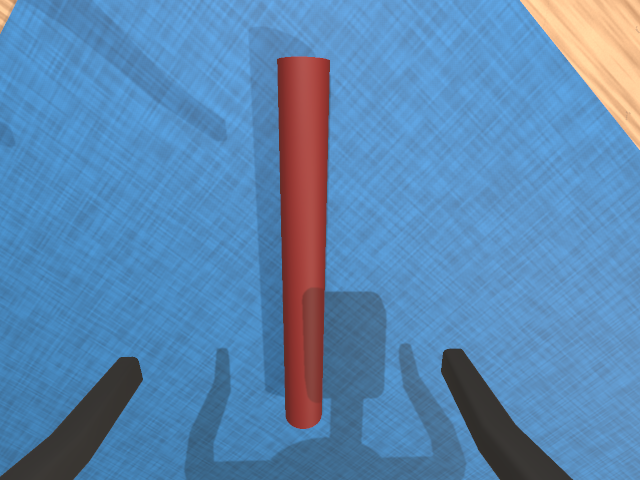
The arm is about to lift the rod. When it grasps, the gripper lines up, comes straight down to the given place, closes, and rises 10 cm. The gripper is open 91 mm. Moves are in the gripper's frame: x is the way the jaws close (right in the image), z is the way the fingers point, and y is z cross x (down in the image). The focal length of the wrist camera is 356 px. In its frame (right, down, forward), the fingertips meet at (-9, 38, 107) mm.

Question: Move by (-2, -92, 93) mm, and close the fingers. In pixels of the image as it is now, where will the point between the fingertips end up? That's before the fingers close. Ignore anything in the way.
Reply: (290, 64)

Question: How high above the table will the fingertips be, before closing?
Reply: 8 mm

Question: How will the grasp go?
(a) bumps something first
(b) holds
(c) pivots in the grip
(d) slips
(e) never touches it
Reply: b
